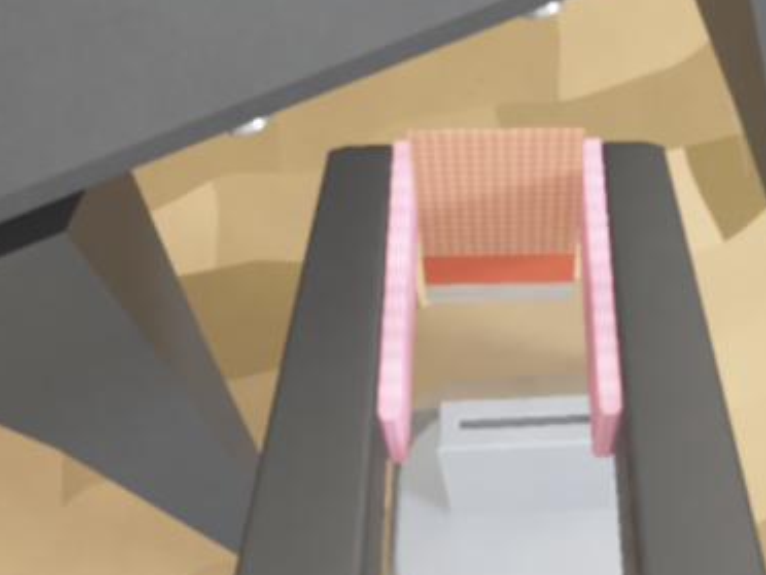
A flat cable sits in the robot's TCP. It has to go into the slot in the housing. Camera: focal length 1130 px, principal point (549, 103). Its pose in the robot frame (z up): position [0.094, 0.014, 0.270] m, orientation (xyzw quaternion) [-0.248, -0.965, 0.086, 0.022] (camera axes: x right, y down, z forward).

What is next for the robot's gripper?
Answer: Swing the flat cable's rear end 3° left, pivoting on its tip. Move the flat cable 1.7 mm right and 2.2 mm toward the camera. Then push it straight in.

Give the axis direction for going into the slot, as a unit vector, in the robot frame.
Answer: [0.23, 0.46, -0.86]

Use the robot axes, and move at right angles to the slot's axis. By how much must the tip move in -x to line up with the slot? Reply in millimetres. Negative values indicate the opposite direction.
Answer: 0.9

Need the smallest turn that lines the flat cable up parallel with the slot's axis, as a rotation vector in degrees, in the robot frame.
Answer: [1, 2, 1]

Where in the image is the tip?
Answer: (499, 299)

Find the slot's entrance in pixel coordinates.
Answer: (525, 420)

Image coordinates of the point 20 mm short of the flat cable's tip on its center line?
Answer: (497, 201)

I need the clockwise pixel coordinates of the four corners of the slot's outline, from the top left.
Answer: (459, 418), (590, 412), (591, 421), (459, 428)

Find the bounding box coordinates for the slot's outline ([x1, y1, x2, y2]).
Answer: [459, 412, 591, 428]

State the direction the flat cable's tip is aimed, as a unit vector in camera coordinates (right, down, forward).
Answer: [-0.02, 0.65, 0.76]

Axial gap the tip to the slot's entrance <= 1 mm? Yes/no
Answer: No

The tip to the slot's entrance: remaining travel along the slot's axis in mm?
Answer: 28.6 mm

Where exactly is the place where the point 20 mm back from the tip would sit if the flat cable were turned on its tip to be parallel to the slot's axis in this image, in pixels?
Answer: (489, 200)

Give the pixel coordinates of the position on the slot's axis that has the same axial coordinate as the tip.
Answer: (515, 313)
